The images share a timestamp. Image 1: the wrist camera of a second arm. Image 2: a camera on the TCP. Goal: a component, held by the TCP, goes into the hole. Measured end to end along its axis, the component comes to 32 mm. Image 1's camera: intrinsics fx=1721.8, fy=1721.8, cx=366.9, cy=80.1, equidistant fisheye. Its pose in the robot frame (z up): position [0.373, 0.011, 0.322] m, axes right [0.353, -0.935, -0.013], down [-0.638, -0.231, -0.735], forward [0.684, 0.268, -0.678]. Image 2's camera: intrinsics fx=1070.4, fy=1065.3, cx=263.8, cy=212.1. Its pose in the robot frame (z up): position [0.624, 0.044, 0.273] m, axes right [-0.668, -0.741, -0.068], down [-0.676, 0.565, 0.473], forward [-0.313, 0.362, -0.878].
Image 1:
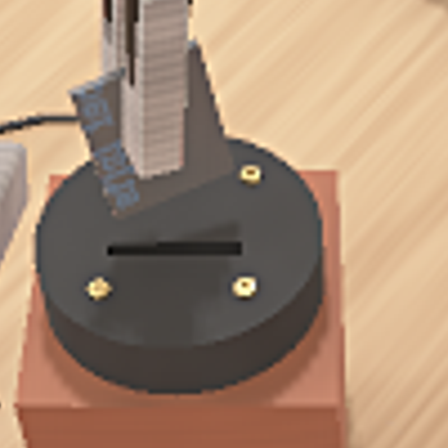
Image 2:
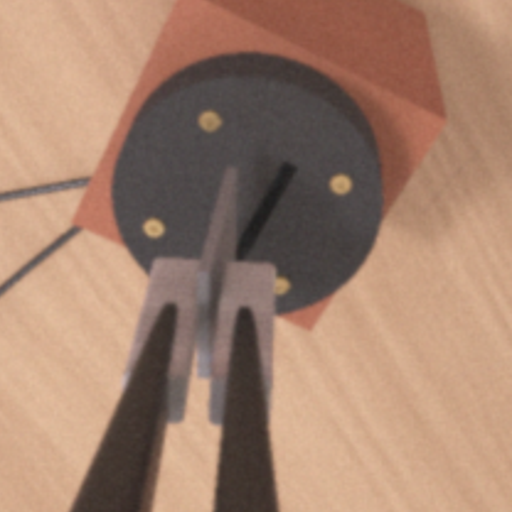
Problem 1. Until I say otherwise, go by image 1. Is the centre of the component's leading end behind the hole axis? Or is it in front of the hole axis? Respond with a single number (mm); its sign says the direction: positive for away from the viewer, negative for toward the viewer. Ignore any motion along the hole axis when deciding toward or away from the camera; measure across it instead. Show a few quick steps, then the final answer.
Image 1: leading end at (174, 192), hole at (174, 249)
Image 2: leading end at (231, 219), hole at (262, 213)
Let g be the gap along the axis, d the offset away from image 1's camera, and s the offset to the right in image 1
s ≈ 1.3 mm
In image 1 it looks 10.3 mm out along the axis: 0.67 g + 0.74 d = 10.3
In image 2 it looks -5.9 mm across the axis (right is positive): -0.99 d + 0.17 s = -5.9
Solving: g = 8.5 mm, d = 6.2 mm
Answer: +6.2

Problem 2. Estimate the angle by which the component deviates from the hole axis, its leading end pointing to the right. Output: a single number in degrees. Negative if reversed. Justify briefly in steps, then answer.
Leading end at (174, 192)
10 mm back along its center line: (162, 155)
If it were straight, that would be at (169, 154)
The difference has a component of 7.1 px to the left
At about 5.53 px/mm, that's 7.1 / 5.53 = 1.3 mm
Its rear end leans asin(1.3 / 10) = 7° that way, so its leading end points to the right
Answer: +7

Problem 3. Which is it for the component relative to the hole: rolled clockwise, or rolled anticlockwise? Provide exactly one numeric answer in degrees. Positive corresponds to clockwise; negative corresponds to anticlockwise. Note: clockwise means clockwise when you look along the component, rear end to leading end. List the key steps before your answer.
Across its leading end, its midline runs from (114, 218) to (233, 167)
Matched to the hole, that would run from (111, 199) to (237, 186)
So it's rolled about 24° anticlockwise
Answer: -24
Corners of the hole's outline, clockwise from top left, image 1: (109, 243), (242, 241), (241, 254), (107, 256)
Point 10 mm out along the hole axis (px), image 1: (169, 212)
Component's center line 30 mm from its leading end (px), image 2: (205, 320)
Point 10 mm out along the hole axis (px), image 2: (259, 237)
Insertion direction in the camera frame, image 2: [0.07, -0.47, 0.88]
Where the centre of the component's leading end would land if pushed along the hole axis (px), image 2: (235, 198)
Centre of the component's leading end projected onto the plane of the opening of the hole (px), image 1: (178, 223)
